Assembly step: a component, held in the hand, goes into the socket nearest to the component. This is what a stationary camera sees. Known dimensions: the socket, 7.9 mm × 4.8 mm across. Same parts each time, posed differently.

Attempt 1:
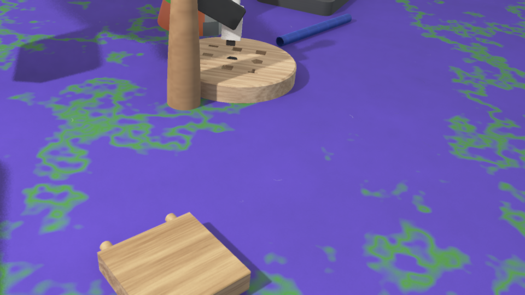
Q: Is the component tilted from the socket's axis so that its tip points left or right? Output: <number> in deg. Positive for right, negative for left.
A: -1
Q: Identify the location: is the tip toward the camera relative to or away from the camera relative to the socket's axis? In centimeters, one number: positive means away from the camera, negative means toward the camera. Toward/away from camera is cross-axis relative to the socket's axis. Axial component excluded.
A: 0.12
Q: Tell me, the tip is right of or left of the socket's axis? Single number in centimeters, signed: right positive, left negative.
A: -0.20
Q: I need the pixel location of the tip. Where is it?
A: (230, 44)

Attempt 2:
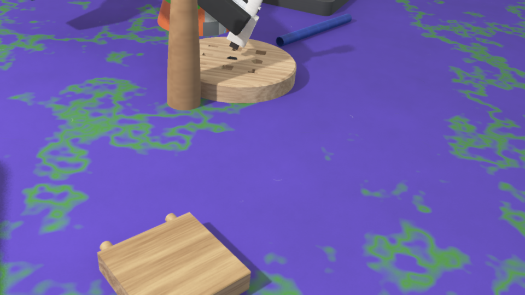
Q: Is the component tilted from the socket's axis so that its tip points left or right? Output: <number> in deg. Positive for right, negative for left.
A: -20
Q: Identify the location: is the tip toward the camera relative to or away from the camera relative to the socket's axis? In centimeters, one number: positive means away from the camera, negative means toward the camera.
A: 0.12
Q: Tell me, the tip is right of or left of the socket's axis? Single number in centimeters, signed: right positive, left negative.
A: 0.05
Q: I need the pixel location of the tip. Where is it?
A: (233, 47)

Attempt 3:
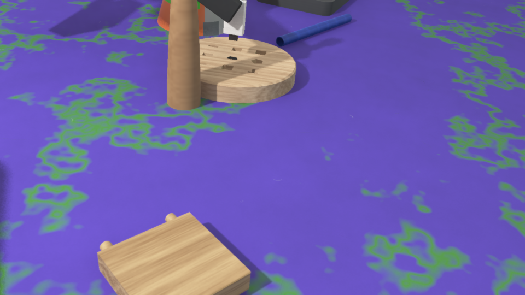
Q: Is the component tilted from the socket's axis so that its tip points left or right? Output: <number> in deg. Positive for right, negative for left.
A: 0
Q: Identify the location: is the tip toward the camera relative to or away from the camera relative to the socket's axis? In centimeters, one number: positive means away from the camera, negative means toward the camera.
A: 0.00
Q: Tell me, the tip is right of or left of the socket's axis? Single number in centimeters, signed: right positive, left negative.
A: 0.00
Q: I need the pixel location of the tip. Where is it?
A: (233, 39)

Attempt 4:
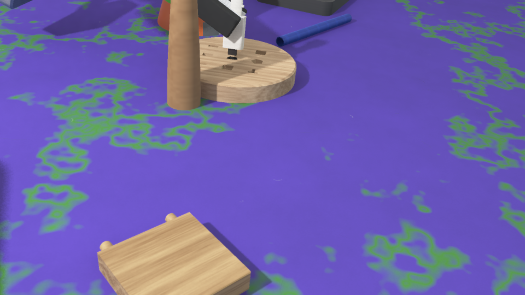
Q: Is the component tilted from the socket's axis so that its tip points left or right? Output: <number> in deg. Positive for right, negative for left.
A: -1
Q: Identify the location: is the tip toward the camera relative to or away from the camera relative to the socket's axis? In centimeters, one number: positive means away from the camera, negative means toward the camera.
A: -0.16
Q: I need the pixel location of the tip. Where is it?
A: (232, 54)

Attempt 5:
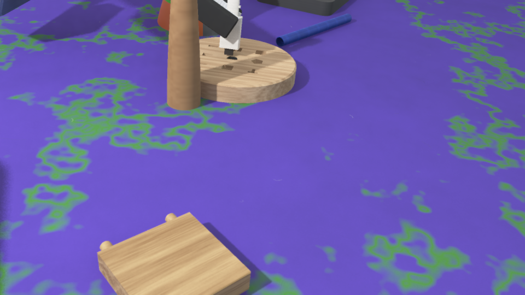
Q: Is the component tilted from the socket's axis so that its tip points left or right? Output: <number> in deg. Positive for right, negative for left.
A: -2
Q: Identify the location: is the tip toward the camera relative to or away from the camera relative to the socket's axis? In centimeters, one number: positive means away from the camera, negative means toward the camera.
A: 0.35
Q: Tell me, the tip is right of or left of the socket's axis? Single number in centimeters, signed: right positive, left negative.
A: -0.29
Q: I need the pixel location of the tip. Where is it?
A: (228, 54)

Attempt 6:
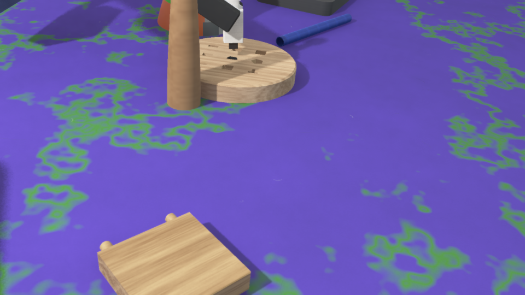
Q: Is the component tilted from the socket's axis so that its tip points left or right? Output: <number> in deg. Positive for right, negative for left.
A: 4
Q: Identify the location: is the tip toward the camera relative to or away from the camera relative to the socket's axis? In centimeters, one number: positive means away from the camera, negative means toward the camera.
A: 0.24
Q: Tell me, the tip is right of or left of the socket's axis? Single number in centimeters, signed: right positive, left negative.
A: 0.02
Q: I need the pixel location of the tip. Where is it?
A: (233, 48)

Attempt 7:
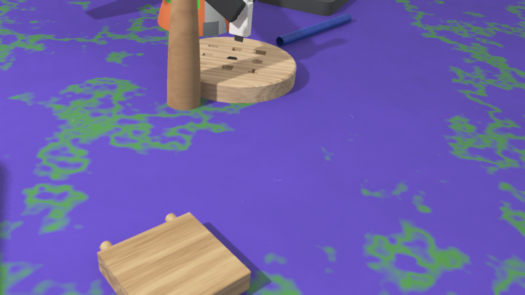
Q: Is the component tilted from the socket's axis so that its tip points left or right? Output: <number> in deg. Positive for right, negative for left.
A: 0
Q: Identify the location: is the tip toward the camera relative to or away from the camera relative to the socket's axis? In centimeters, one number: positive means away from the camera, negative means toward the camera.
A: -0.03
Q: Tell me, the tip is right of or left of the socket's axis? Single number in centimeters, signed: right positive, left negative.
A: 0.45
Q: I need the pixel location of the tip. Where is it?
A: (239, 40)

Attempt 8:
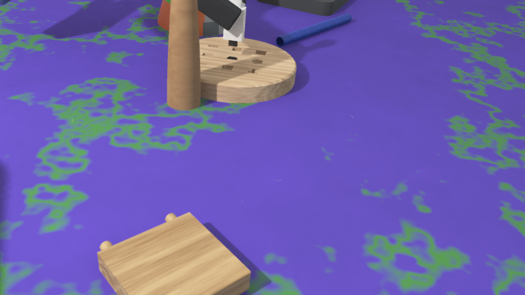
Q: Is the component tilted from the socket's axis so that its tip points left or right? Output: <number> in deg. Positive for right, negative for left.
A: 0
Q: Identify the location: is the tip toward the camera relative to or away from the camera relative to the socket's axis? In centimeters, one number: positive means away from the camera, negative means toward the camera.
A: 0.01
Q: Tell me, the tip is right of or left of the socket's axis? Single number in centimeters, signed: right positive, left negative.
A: 0.01
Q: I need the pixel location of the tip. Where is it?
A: (233, 45)
